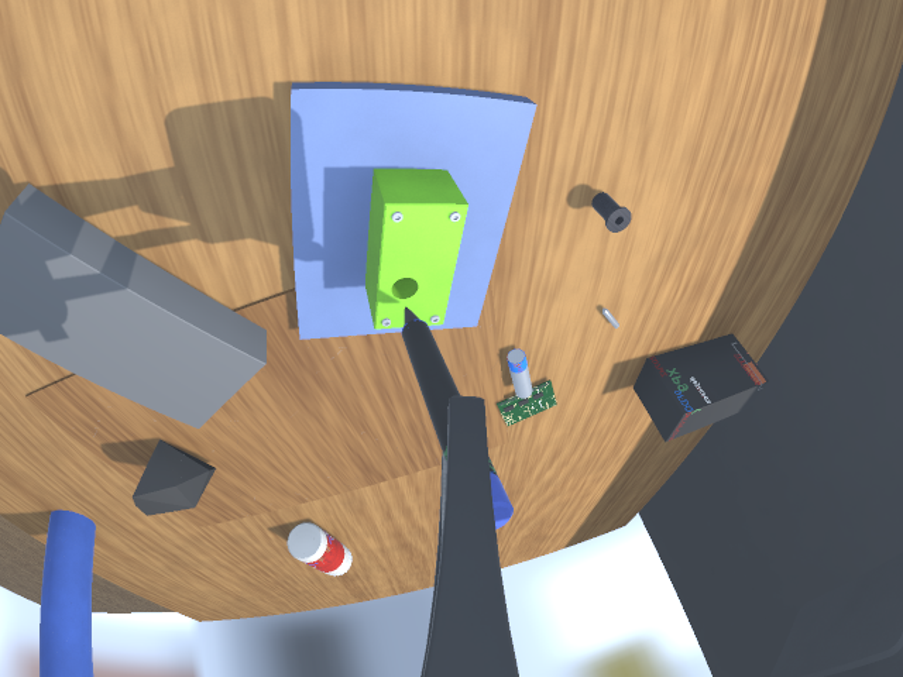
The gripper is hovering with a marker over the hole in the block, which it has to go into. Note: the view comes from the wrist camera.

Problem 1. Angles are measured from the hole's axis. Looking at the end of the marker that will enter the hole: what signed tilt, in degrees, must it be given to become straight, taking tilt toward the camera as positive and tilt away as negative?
15.9°

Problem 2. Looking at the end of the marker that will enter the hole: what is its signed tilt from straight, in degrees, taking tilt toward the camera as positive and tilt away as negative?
-15.9°

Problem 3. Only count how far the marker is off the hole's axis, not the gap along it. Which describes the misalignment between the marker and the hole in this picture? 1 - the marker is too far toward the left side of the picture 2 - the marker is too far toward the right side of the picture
1

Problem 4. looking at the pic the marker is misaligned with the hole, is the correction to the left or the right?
to the right

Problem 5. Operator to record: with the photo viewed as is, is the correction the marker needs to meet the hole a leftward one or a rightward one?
Rightward

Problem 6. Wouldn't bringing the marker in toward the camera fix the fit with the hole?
Yes
